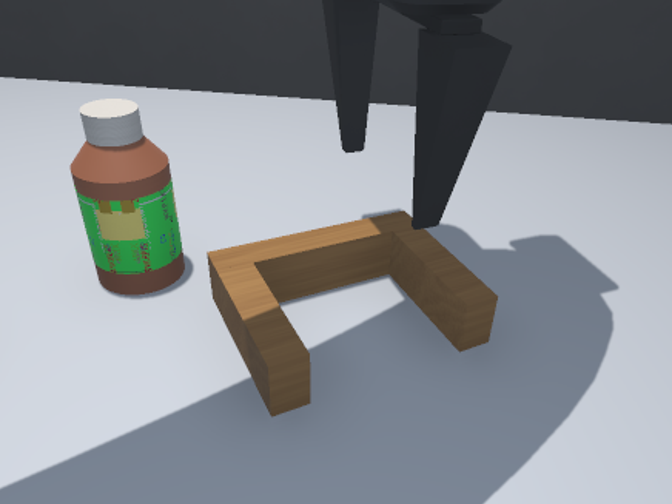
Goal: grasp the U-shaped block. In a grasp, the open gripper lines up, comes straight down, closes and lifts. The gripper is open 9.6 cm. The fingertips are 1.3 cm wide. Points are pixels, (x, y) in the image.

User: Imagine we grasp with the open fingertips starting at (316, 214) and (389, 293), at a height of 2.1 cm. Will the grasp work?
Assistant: Yes.
